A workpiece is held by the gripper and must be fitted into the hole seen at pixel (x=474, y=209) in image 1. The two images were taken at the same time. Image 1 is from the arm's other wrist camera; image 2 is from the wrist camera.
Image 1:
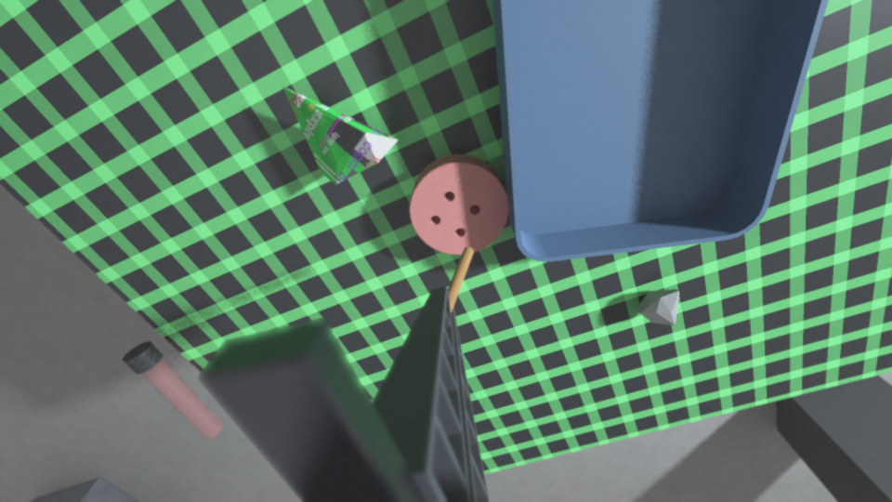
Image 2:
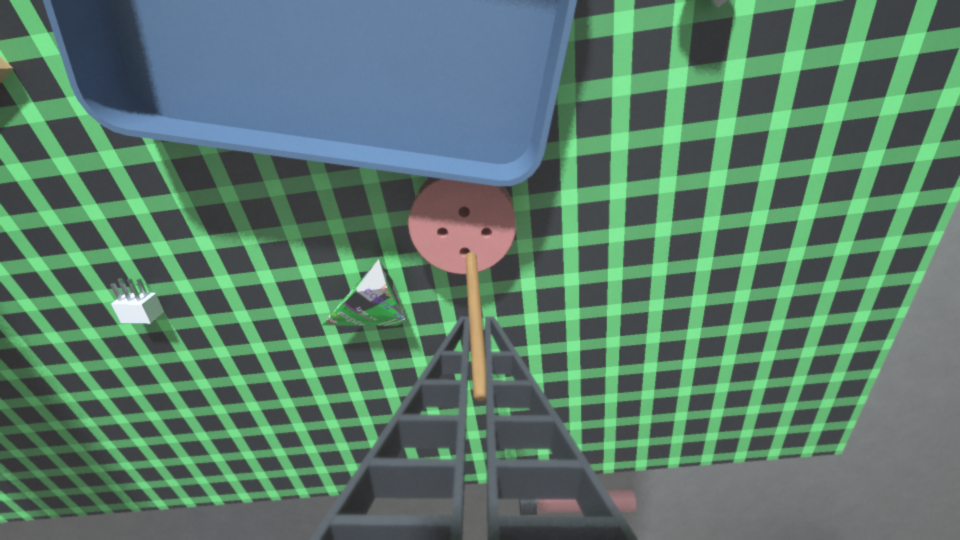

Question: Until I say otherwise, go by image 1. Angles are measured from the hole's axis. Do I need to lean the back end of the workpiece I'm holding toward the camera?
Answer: Yes.

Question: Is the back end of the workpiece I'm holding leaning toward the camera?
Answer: No.

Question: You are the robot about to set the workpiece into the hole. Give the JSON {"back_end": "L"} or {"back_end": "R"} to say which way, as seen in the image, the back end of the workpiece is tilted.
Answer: {"back_end": "L"}

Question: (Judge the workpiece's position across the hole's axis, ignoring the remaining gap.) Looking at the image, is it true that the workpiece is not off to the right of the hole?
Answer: Yes

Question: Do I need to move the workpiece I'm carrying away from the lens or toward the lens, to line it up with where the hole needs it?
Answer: I need to move it toward the lens.

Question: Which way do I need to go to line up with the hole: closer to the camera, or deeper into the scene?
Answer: Closer to the camera.

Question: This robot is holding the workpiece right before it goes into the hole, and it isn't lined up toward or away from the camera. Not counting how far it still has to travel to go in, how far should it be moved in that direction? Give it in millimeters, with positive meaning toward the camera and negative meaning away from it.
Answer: +4.5 mm
